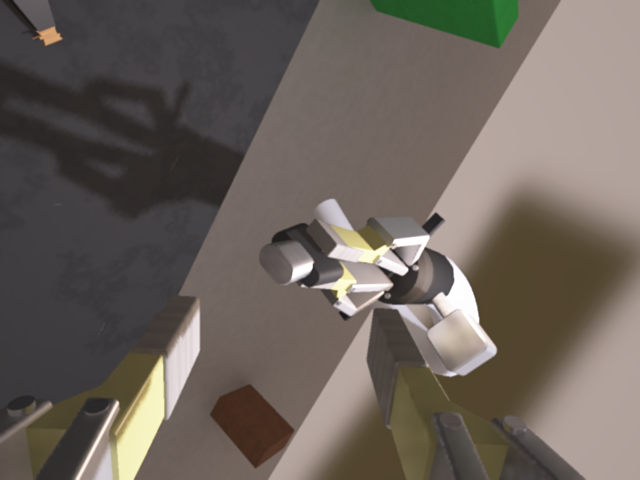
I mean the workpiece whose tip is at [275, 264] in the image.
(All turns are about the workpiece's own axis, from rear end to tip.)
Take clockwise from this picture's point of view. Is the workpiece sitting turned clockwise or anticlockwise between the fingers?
clockwise

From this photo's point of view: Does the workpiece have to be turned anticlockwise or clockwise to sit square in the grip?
anticlockwise

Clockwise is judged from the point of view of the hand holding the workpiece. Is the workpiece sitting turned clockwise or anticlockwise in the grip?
anticlockwise
